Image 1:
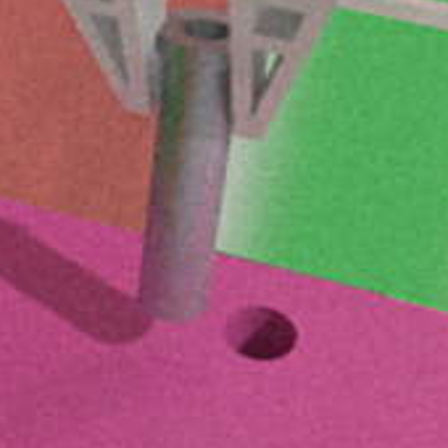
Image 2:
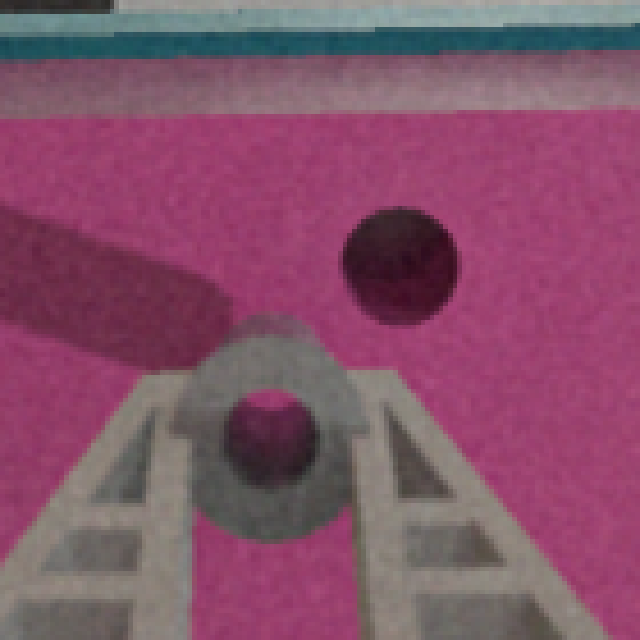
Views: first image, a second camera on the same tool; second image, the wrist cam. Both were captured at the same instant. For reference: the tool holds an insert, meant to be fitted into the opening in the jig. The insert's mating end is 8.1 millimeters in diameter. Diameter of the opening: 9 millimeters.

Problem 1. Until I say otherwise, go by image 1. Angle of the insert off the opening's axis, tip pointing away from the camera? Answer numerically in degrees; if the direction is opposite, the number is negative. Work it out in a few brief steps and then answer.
If it were straight, the insert would be seen about 45° from end-on
It's seen about 53° from end-on
Its rear end leans 53 - 45 = 8° further from the camera, so its tip points nearer to the camera
Answer: -8

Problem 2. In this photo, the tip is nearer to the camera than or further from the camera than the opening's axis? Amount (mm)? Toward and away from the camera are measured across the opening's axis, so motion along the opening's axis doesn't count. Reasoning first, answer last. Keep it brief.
Image 1: tip at (172, 300), opening at (260, 332)
Image 2: tip at (271, 370), opening at (400, 266)
Let g be the gap along the axis, d the offset away from image 1's camera, and s the offset to the right in image 1
s ≈ -10.7 mm
In image 1 it looks 1.8 mm out along the axis: 0.7 g + 0.71 d + 0.04 s = 1.8
In image 2 it looks 4.0 mm out along the axis: 0.21 g - 0.97 d + 0.12 s = 4.0
Solving: g = 7.1 mm, d = -3.9 mm
Answer: Nearer, 3.9 mm
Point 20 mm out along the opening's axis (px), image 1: (279, 204)
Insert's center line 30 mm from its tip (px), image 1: (203, 64)
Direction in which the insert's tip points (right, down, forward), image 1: [-0.11, 0.89, 0.43]
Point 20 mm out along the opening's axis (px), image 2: (421, 330)
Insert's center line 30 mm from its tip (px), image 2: (270, 429)
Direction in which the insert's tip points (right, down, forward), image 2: [0.02, 0.16, 0.99]
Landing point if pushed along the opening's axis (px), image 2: (270, 345)
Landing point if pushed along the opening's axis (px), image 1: (167, 344)

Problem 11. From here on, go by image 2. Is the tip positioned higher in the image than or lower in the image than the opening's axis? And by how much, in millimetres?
Lower, 5.9 mm

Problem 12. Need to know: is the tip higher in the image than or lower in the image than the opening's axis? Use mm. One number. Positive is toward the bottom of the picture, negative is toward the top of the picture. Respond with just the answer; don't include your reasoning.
+5.9
